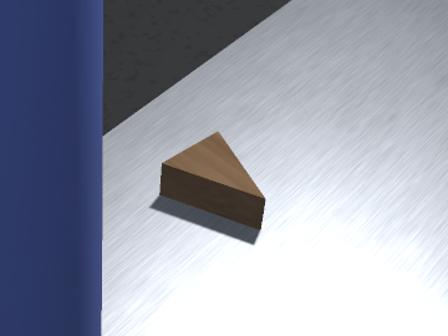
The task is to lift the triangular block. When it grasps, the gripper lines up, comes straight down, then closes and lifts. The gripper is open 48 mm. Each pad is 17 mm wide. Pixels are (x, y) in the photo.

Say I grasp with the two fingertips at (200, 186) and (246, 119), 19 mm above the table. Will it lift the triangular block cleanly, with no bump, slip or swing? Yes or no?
No
